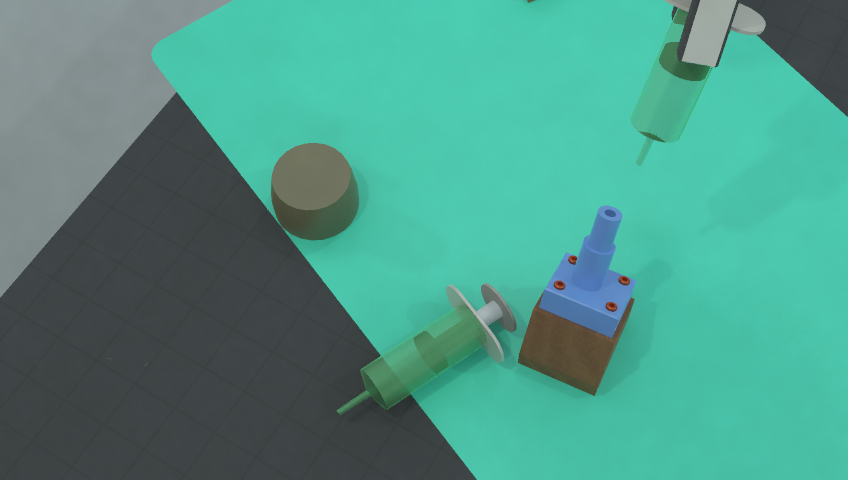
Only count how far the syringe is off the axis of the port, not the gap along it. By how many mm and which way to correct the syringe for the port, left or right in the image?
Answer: 4.8 mm left
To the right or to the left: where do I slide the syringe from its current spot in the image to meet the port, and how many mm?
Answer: To the left, 4.8 mm
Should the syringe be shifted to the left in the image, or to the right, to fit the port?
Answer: It should be shifted to the left.
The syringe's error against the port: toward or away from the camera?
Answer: Away
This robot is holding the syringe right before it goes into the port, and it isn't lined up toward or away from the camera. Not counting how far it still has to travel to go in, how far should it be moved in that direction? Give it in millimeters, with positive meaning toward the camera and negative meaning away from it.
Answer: +9.2 mm
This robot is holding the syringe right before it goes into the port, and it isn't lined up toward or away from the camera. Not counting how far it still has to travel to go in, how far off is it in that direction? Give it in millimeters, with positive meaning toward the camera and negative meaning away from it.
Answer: -9.2 mm
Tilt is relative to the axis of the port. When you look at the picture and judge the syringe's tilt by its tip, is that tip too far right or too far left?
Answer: The tip is too far left.
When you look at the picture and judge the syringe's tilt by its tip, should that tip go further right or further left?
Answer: The tip should go further right.
